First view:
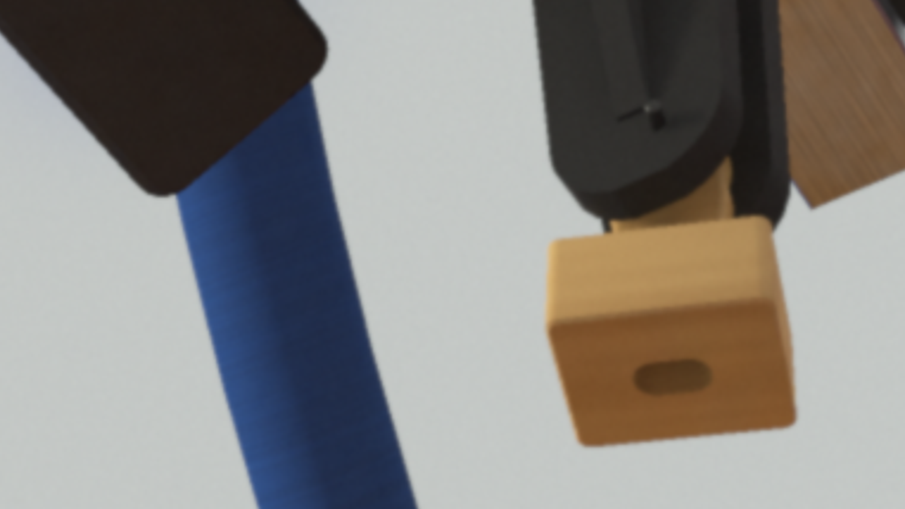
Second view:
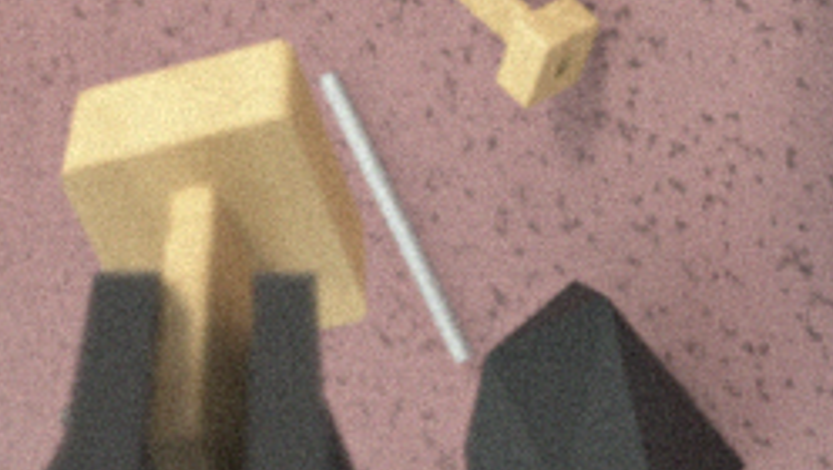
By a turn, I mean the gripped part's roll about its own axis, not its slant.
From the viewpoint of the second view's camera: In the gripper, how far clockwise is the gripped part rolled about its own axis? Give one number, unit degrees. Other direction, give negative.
-19
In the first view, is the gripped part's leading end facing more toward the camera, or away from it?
Toward
